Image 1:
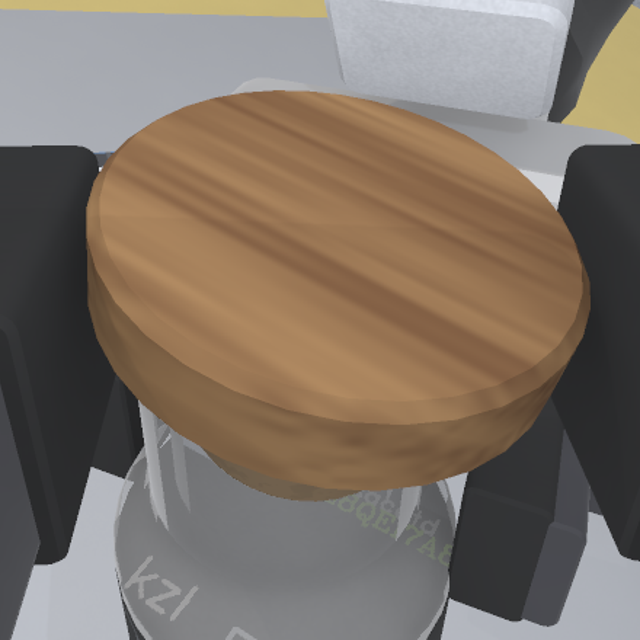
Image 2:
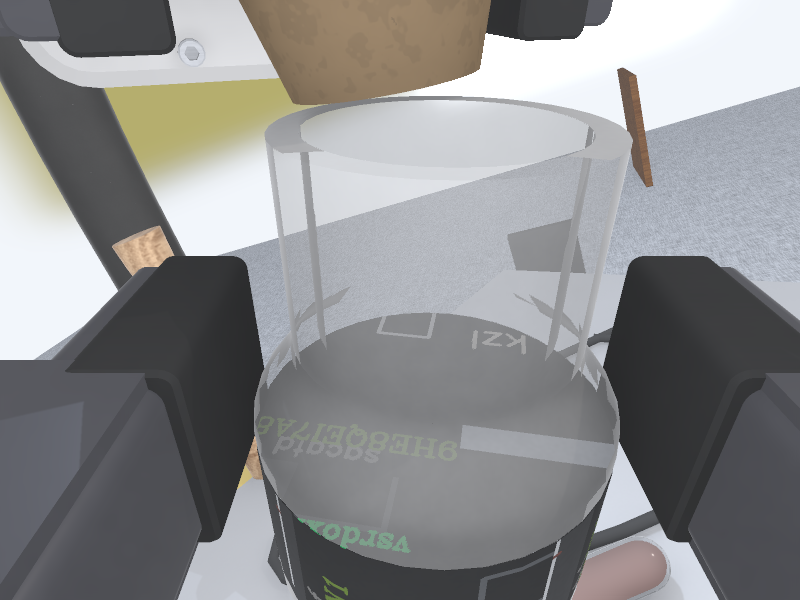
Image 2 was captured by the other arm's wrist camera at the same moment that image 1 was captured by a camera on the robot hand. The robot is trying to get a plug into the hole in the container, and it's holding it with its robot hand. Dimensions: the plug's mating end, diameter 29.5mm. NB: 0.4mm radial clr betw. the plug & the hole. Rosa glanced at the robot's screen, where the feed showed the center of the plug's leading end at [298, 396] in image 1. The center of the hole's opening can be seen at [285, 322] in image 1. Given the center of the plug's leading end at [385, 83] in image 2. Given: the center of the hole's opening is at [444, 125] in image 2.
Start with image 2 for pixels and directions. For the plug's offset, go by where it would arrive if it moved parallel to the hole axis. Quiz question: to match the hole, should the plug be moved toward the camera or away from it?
Toward it
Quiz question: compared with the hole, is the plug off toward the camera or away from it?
Away from it
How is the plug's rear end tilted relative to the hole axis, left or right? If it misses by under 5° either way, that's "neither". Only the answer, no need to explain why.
left
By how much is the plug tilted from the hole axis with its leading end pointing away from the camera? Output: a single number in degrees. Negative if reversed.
-1
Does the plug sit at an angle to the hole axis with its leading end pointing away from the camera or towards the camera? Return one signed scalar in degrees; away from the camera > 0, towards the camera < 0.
-1
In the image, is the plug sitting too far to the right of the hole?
No
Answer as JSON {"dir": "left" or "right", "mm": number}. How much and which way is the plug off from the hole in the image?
{"dir": "left", "mm": 6.8}
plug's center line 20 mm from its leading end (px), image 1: [333, 248]
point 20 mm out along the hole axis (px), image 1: [286, 178]
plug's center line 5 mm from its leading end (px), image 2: [377, 38]
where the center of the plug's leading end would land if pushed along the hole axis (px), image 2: [385, 103]
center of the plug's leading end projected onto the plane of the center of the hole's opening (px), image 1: [298, 412]
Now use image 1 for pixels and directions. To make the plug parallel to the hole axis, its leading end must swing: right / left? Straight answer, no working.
right
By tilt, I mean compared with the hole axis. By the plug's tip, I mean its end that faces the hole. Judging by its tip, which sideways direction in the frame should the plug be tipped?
Right
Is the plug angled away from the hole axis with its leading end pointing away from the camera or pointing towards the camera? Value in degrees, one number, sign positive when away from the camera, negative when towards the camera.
5
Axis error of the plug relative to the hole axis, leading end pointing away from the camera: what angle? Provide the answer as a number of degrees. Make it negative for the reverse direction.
5
